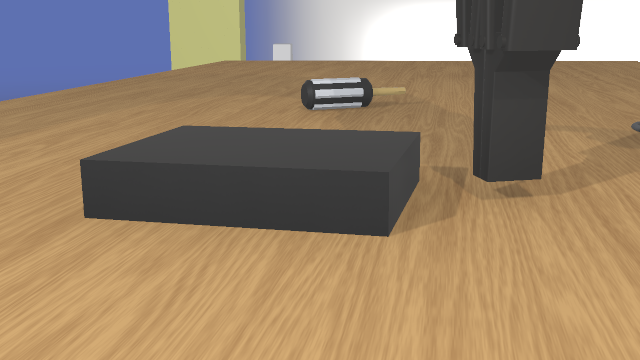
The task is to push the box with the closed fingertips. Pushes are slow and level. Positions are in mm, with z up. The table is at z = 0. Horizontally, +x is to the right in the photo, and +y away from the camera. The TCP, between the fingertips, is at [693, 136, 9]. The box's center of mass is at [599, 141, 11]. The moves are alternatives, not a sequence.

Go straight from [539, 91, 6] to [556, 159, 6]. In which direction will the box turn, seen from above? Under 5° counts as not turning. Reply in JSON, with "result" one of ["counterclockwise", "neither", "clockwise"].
{"result": "clockwise"}

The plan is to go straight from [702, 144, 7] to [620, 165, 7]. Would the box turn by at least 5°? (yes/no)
yes

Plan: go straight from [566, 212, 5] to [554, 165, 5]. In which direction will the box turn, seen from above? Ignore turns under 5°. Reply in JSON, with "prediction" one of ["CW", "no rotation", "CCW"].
{"prediction": "CCW"}

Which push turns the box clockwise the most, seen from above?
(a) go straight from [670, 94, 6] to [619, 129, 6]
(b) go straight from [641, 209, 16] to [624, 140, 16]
(b)

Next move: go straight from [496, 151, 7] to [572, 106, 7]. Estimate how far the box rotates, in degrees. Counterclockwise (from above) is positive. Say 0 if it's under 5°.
31

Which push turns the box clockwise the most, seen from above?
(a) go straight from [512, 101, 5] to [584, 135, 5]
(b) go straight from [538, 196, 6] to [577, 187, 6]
(b)

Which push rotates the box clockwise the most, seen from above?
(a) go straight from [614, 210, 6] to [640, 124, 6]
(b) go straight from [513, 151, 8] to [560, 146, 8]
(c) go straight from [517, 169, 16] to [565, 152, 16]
(a)
